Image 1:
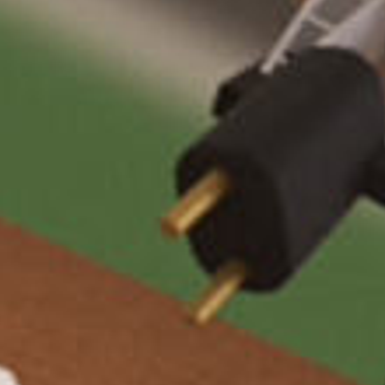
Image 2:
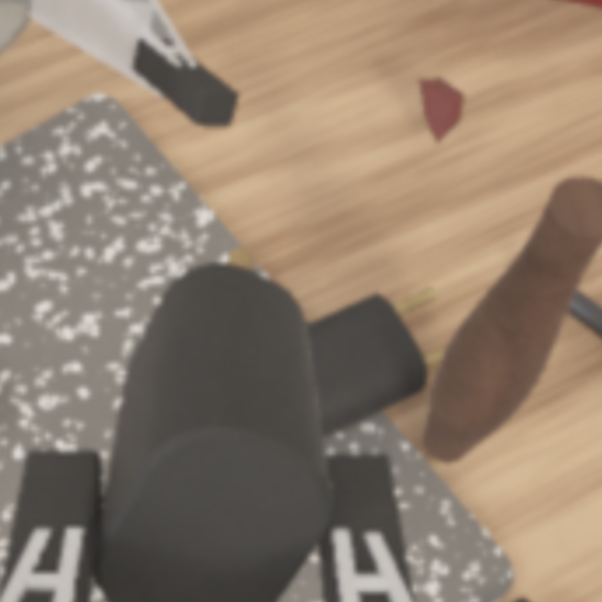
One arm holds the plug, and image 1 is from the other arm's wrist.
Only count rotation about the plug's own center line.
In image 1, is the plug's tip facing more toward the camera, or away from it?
Toward
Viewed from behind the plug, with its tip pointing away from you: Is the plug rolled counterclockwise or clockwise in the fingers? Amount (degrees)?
Clockwise, 25.3°
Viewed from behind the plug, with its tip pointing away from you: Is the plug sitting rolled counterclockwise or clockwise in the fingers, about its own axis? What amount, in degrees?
Clockwise, 25.3°
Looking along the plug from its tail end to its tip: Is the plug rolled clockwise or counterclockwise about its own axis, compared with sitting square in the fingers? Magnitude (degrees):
Clockwise, 25.3°
